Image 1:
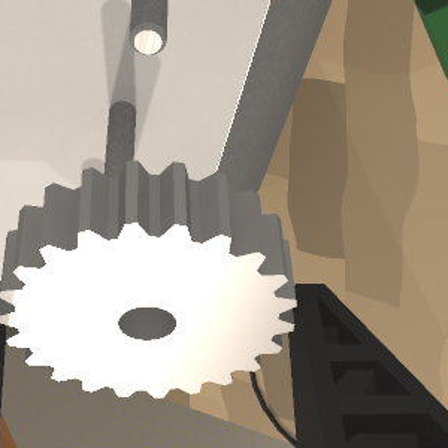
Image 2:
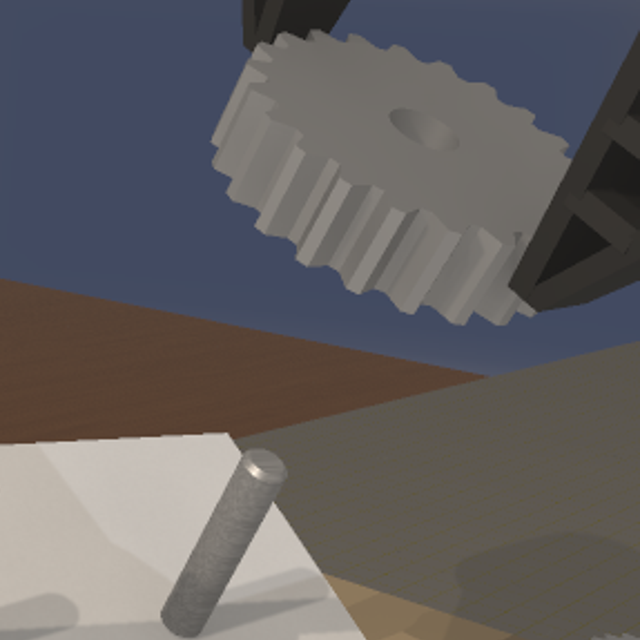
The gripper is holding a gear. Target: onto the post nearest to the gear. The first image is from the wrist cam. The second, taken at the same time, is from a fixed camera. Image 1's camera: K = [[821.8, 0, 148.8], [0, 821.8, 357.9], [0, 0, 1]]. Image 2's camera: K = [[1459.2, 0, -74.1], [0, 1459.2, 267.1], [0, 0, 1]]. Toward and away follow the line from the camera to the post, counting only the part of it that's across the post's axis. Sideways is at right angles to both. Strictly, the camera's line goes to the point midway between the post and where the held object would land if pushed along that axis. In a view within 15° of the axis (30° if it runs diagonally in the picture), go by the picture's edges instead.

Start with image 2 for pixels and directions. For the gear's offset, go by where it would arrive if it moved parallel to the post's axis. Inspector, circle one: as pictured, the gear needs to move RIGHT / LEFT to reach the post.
Right

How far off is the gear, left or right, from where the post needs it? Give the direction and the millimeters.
2.6 mm left

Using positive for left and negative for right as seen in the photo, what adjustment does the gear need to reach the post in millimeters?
-2.6 mm

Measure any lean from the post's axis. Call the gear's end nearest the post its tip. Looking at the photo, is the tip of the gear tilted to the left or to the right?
To the left.

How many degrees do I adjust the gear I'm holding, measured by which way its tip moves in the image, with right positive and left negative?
2°

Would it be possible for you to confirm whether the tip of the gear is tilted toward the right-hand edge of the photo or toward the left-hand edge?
It is tilted toward the left-hand edge.

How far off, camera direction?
6.1 mm too close to the camera.
